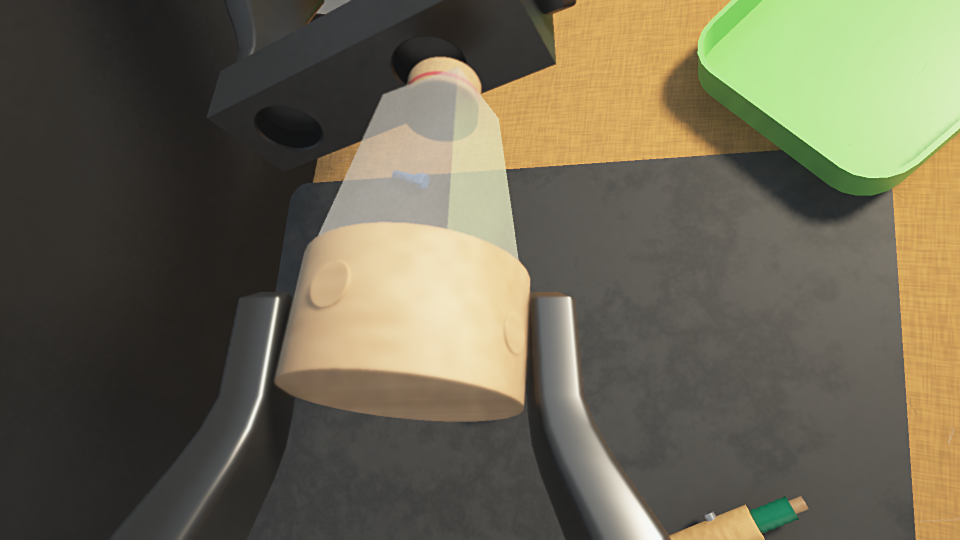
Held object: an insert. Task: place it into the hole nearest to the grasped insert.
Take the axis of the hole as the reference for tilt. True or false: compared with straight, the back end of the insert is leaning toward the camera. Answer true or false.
false

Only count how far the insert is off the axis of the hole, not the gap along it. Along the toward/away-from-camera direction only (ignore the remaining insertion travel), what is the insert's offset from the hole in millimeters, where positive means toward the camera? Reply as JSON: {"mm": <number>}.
{"mm": 5}

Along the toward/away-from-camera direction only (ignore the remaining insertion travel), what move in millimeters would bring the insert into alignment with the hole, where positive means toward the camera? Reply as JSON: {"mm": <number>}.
{"mm": -5}

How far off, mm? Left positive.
-4 mm

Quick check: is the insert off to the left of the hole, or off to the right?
It's off to the right.

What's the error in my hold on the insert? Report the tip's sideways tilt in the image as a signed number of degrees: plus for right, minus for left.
4°

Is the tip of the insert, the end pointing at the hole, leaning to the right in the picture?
Yes
